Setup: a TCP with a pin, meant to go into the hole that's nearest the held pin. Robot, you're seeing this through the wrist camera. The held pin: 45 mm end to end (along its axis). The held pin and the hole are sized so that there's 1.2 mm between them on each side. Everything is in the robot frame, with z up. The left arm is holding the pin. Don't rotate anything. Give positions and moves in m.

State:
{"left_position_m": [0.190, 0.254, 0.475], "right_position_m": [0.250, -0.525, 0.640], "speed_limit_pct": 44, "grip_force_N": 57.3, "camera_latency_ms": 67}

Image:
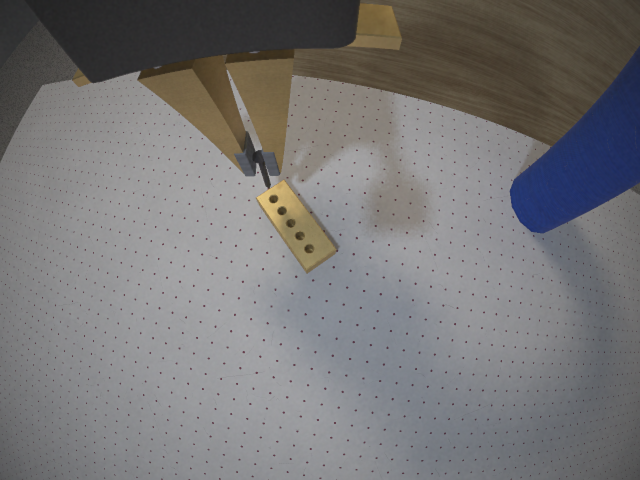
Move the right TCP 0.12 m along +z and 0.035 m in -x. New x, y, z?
[0.215, -0.525, 0.760]
